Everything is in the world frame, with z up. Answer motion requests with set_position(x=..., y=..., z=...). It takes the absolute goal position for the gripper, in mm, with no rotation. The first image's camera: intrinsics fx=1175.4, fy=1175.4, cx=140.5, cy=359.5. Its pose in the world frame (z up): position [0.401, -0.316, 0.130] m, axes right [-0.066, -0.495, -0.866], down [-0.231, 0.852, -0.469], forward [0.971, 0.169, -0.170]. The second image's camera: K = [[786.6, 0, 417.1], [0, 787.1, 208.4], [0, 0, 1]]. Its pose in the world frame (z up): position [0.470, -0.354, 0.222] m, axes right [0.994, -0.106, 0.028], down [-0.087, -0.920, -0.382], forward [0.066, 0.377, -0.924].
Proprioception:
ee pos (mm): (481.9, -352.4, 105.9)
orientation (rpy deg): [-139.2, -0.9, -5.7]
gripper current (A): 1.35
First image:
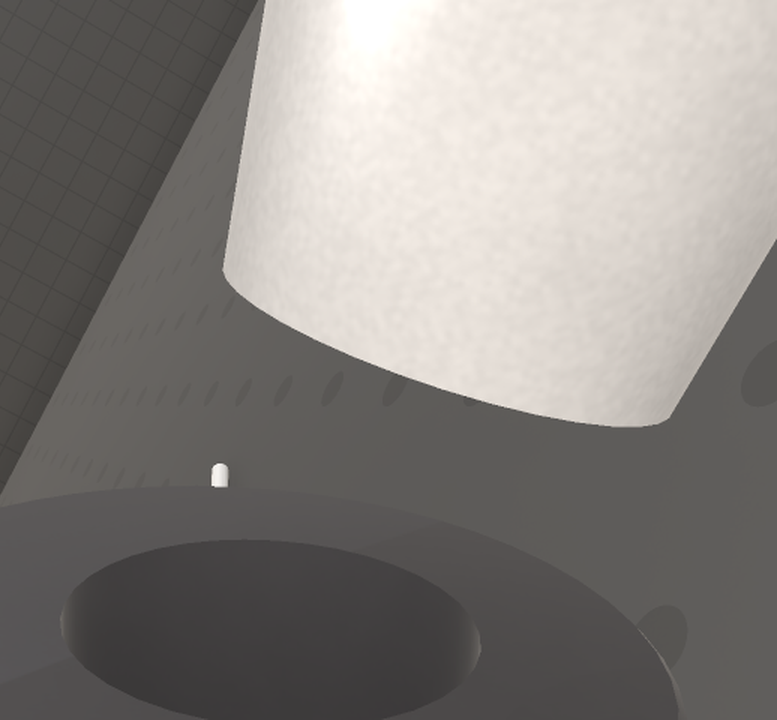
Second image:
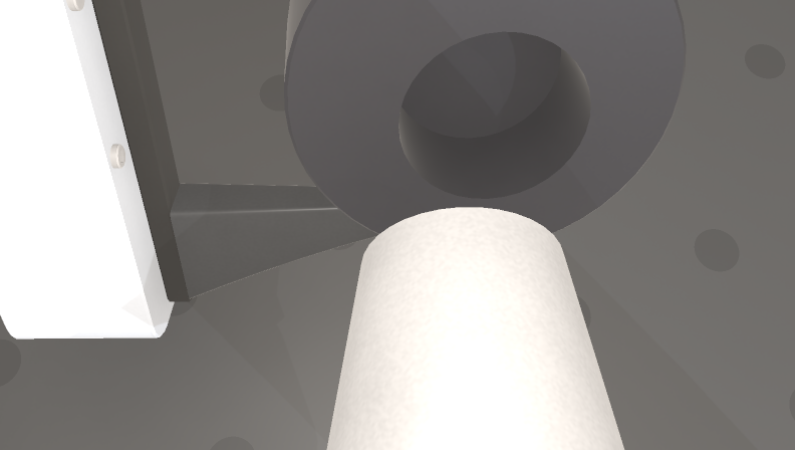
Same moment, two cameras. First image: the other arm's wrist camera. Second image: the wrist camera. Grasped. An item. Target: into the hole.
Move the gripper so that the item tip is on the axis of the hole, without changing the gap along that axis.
set_position(x=492.4, y=-347.3, z=115.0)
